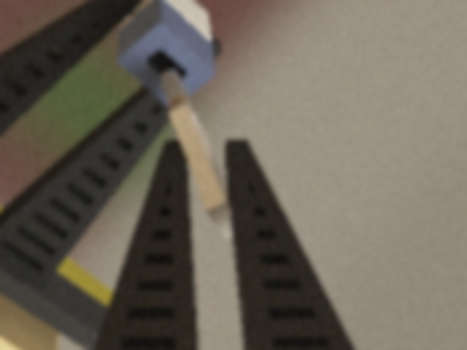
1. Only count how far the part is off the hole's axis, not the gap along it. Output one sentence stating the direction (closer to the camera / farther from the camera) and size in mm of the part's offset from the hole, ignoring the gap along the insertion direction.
The part is 1 mm farther from the camera.
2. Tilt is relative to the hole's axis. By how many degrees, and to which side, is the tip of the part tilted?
13.3° to the left
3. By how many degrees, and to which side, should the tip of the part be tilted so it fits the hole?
13.3° to the right
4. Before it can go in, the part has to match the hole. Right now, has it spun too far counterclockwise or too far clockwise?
clockwise
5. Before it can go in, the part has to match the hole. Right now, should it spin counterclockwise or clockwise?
counterclockwise
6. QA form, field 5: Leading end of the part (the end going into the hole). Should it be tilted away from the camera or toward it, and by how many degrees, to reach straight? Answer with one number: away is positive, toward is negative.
14.7°
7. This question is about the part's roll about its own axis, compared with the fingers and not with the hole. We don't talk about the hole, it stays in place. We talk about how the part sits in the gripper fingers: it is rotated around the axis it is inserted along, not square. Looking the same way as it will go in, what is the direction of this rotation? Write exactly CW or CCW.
CCW
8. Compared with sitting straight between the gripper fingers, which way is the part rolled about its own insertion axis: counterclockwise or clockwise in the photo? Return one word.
counterclockwise
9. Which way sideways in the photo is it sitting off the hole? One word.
right
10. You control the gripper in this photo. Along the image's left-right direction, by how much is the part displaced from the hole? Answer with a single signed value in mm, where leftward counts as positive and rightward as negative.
-1 mm
